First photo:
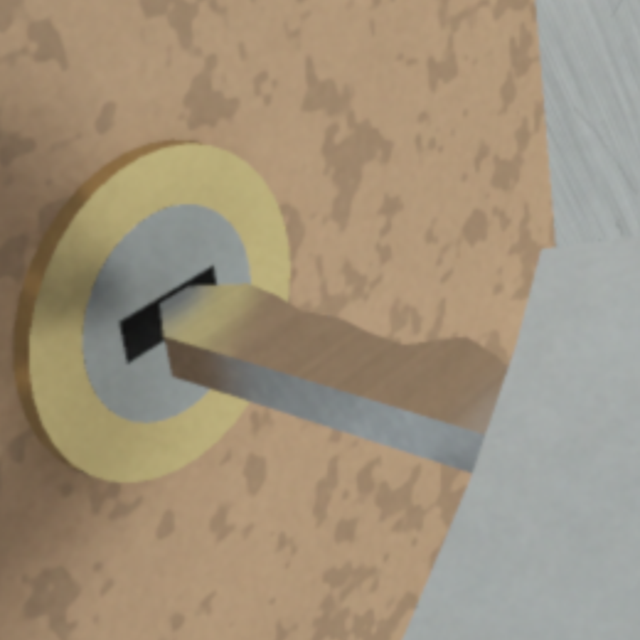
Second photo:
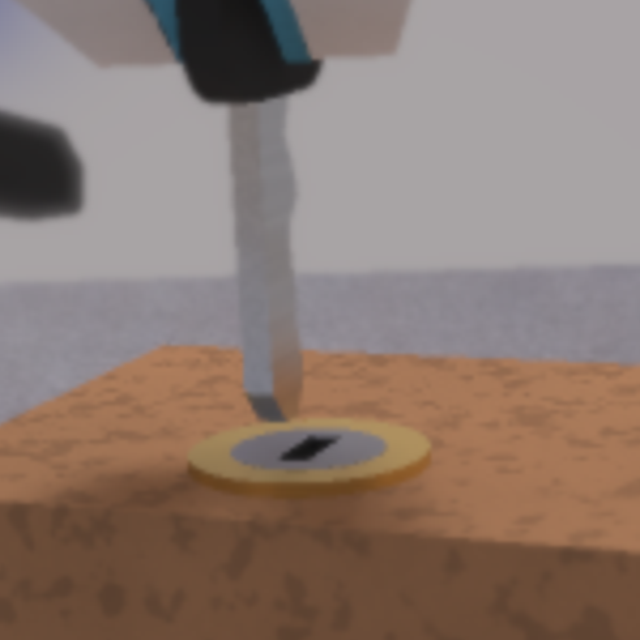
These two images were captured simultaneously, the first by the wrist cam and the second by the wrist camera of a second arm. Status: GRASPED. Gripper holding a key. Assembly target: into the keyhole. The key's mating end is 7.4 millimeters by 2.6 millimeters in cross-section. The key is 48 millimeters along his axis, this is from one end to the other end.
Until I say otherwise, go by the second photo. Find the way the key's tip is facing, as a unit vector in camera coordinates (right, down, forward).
[0.06, 0.94, 0.33]
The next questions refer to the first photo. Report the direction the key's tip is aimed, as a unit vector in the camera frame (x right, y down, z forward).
[-0.85, -0.16, 0.50]
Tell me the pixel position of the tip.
[178, 314]
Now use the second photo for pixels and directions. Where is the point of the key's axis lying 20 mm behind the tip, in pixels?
[265, 178]
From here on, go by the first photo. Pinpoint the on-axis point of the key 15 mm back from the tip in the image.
[378, 374]
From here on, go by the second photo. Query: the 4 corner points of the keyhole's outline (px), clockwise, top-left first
[275, 459], [310, 436], [341, 438], [307, 462]
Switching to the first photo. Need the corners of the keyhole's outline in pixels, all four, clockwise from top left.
[118, 321], [213, 264], [220, 305], [126, 364]
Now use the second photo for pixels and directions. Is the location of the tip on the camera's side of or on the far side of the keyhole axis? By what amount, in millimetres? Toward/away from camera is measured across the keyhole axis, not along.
1.2 mm to the camera's side
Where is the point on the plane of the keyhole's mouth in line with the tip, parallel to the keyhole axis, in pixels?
[280, 454]
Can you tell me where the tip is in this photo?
[278, 418]
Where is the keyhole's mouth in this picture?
[308, 449]
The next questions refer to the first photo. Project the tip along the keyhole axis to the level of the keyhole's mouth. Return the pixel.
[140, 302]
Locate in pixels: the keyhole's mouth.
[171, 313]
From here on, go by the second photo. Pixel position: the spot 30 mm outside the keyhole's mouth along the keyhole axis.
[292, 88]
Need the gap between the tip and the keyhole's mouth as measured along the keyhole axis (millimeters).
3.1
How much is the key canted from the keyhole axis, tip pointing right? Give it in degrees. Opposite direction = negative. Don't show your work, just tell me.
0
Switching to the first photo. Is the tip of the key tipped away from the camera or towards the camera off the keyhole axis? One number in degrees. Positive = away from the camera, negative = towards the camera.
0
